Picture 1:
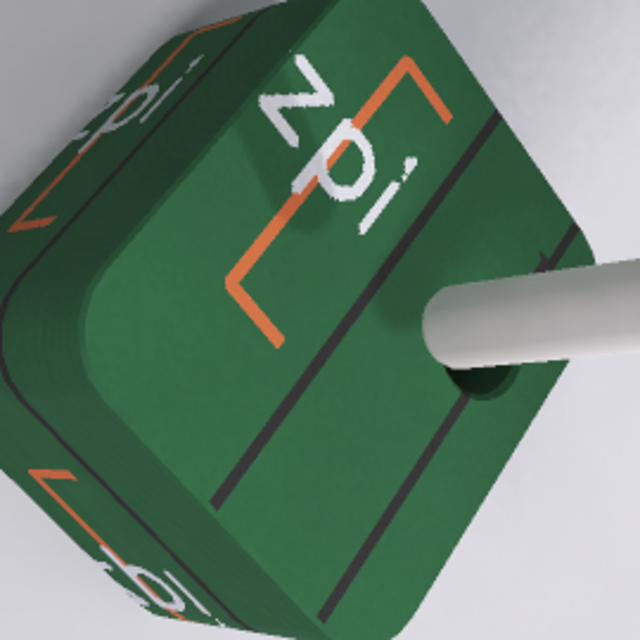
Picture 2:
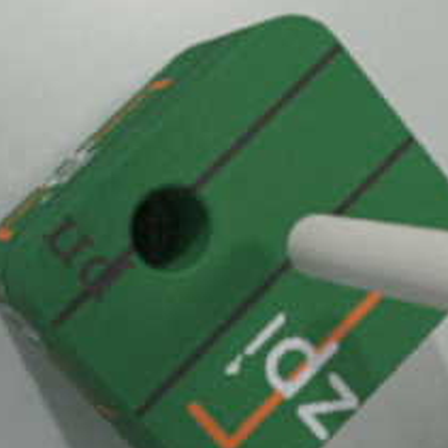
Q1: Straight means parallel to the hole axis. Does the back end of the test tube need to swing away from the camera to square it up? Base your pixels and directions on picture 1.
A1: No
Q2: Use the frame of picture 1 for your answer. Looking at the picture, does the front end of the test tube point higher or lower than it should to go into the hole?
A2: lower
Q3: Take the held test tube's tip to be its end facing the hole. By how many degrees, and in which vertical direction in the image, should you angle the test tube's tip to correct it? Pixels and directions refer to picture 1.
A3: 2° up
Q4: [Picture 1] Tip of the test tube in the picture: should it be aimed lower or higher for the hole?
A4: higher
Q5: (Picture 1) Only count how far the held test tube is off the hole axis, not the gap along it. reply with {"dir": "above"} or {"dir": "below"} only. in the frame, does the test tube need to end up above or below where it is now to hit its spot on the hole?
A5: {"dir": "below"}
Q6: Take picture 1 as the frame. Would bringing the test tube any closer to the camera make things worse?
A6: Yes
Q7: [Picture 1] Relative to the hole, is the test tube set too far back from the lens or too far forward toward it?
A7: Too far forward toward the lens, 16 mm.
